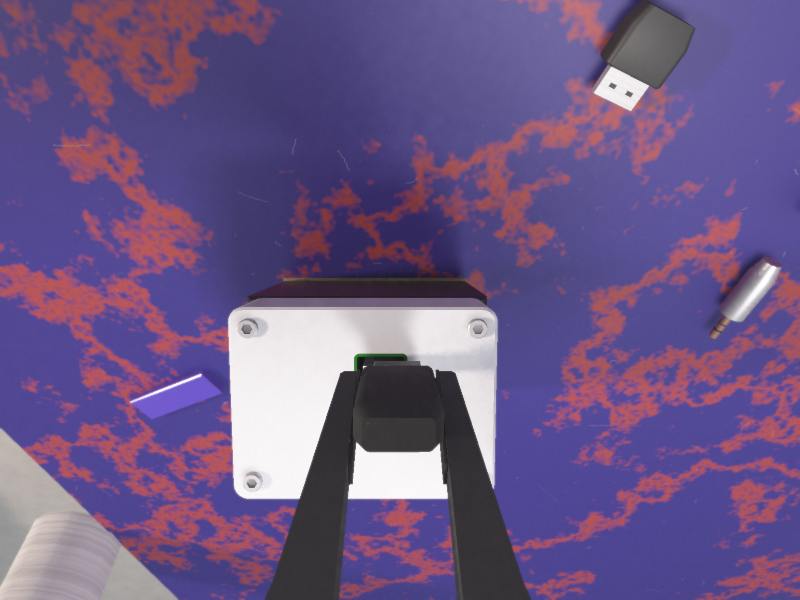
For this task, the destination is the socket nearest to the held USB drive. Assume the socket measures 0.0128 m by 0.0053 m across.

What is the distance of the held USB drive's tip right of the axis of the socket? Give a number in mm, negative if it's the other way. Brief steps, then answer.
Tip at [397, 369], socket at [380, 366]
Gap along the axis ≈ 3.3 mm
Pushed straight in, it lands at [397, 366]
Its miss has a component of 16.5 px right
Scale that way ≈ 3.76 px/mm
Offset = 16.5 / 3.76 = 4.4 mm
Final answer: 4.4

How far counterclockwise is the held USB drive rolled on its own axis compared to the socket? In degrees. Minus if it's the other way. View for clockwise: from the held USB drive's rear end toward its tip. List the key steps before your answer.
Across its tip, its midline runs from [374, 369] to [420, 369]
Matched to the socket, that would run from [374, 369] to [420, 369]
So it's rolled about 0°
Final answer: 0
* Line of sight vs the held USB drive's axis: 14 degrees
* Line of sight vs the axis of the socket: 14 degrees
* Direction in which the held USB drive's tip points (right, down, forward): [-0.01, -0.12, 0.99]
